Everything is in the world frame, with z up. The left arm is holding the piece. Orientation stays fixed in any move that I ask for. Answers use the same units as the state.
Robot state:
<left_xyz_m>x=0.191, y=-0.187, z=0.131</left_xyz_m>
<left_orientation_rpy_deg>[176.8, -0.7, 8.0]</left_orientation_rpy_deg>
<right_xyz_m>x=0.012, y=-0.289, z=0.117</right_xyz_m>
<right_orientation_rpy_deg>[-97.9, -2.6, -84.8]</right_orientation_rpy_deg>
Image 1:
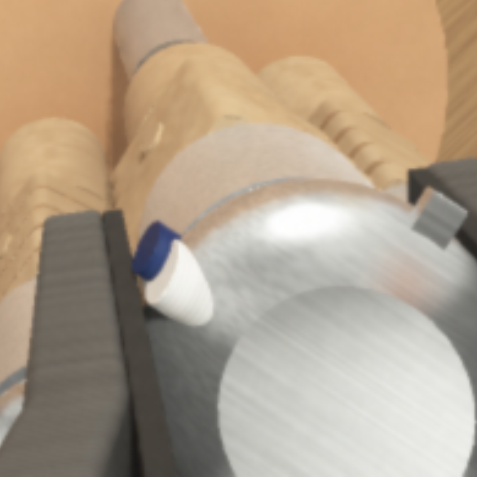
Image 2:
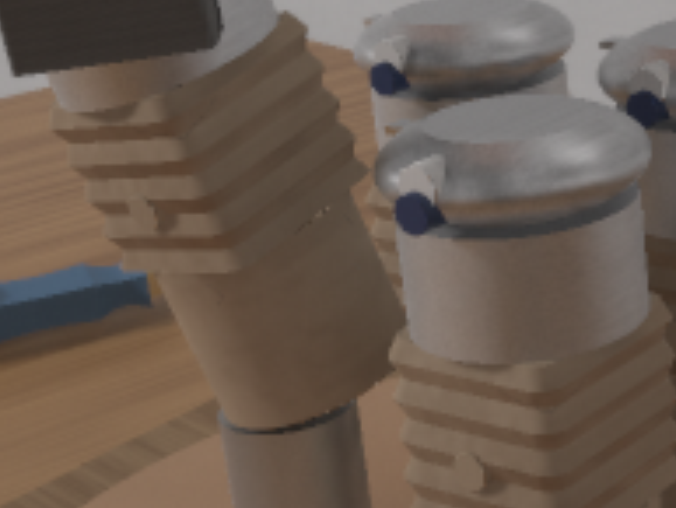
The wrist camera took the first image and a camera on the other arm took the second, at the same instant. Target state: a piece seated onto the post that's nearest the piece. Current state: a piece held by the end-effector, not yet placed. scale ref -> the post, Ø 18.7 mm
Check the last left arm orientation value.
[176.8, -0.7, 8.0]
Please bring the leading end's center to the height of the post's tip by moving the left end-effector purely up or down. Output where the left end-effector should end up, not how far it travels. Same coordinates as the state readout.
x=0.191, y=-0.187, z=0.127
